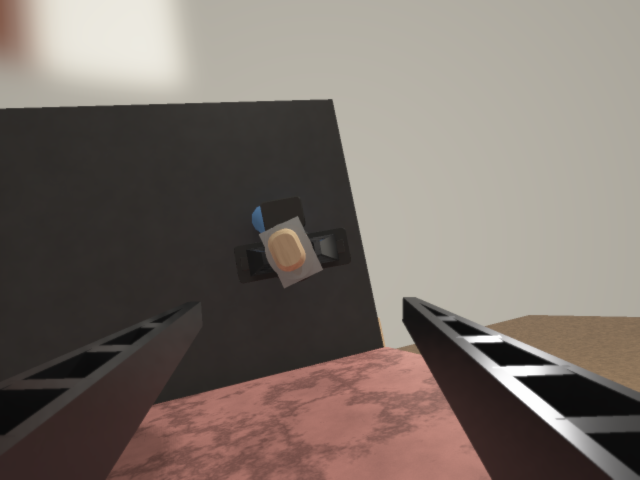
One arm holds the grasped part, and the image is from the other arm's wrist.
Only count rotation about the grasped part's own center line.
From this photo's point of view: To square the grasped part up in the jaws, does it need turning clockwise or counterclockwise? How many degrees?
Clockwise, 15 deg
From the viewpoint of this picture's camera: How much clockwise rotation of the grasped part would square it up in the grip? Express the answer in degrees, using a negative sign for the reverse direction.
15
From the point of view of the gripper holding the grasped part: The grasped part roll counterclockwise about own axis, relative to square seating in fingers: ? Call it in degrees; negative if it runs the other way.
-15
